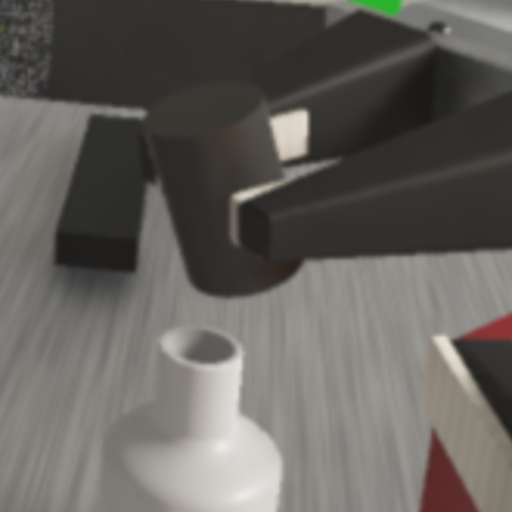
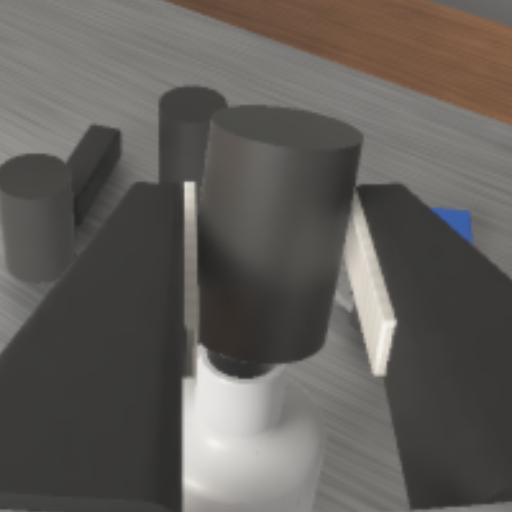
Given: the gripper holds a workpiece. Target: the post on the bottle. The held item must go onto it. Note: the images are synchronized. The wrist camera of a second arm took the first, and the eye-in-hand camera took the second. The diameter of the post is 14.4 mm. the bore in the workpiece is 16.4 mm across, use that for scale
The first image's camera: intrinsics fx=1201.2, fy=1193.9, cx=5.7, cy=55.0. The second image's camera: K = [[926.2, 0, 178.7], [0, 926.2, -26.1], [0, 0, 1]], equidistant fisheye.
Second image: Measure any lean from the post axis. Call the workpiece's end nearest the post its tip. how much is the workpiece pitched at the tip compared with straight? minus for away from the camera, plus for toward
+19.1°
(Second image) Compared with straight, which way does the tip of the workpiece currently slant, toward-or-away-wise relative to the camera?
Toward the camera
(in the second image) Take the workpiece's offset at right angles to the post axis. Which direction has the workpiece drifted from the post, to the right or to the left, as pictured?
It has drifted to the right.
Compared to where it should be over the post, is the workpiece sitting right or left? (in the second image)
right
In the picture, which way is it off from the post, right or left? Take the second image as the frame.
right
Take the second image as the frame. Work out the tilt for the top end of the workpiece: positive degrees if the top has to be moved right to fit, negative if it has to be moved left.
-3.6°
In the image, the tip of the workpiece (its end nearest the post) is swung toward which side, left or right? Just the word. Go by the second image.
left
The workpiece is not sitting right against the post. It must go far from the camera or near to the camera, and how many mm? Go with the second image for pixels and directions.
Far from the camera, by 8.0 mm.
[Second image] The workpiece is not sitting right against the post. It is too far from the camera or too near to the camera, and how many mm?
Too near to the camera, by 8.0 mm.
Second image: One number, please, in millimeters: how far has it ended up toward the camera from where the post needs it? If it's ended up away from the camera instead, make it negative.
+8.0 mm
